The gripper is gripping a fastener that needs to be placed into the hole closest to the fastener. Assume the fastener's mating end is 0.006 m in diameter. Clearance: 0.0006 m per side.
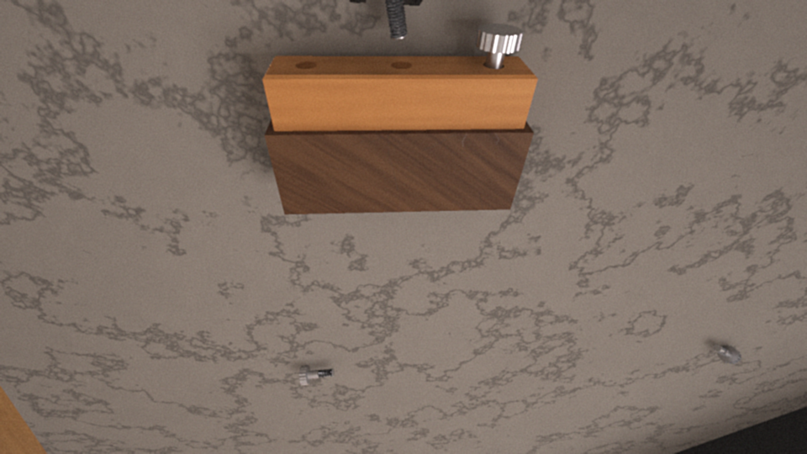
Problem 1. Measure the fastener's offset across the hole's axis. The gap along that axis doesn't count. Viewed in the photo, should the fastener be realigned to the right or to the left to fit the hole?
Right
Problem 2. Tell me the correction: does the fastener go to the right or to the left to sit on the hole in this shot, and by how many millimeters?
To the right, 1 millimeter
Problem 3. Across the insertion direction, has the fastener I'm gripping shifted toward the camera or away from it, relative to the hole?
It has shifted away from the camera.
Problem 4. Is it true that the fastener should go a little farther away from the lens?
No
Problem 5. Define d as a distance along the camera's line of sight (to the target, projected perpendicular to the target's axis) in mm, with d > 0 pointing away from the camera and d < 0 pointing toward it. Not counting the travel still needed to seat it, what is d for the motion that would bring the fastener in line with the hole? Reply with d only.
-3
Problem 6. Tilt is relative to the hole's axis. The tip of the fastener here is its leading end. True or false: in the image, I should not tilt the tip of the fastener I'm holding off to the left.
False
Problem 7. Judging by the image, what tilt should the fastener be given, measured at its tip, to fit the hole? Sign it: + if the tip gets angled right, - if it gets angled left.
-10°
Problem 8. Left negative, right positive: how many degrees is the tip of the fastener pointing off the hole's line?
10°
